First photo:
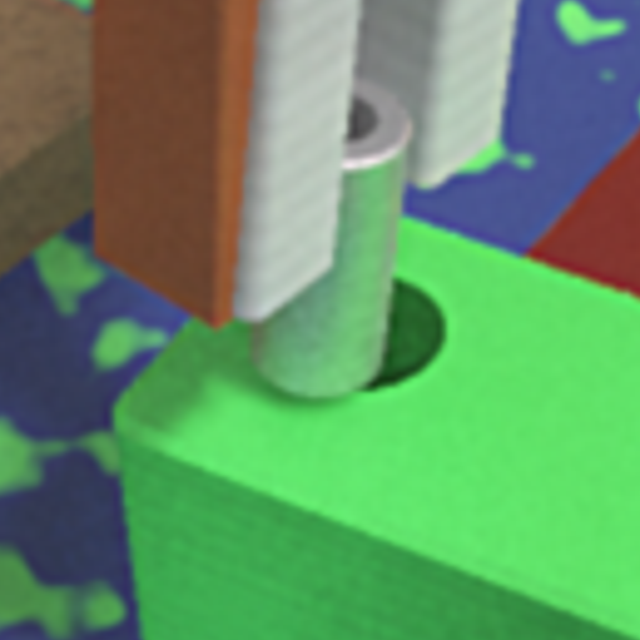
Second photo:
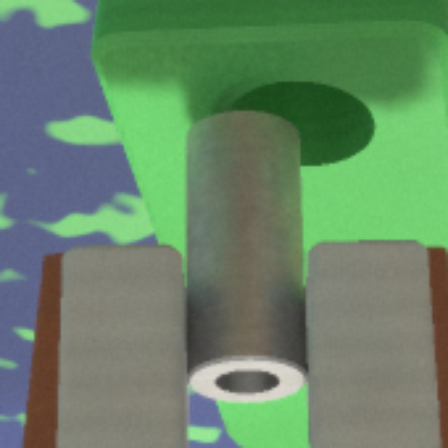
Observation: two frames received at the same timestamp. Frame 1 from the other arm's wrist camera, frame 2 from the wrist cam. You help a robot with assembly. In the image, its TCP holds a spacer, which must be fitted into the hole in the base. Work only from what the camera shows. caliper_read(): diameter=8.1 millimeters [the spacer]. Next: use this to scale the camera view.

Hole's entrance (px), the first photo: (361, 331)
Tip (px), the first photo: (316, 349)
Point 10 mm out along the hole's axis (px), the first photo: (353, 211)
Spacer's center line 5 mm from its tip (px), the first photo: (322, 289)
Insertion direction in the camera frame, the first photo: [0.01, 0.76, 0.65]
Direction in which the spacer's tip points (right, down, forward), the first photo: [-0.12, 0.76, 0.64]
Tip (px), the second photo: (242, 139)
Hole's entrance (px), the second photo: (301, 124)
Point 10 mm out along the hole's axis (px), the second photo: (293, 244)
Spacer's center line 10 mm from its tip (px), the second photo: (245, 266)
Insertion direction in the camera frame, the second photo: [0.08, -0.83, 0.55]
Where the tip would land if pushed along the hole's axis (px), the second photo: (244, 120)
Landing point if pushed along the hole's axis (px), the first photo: (317, 368)

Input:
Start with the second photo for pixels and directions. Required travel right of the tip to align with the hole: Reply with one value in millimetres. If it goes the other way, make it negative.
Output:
4.1

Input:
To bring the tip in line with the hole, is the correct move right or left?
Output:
Right

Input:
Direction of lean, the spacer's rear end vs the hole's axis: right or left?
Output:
Right

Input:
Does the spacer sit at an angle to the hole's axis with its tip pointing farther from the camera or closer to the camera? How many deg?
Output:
6 deg closer

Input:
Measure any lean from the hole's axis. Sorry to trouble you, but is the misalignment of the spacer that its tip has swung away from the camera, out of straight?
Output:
No
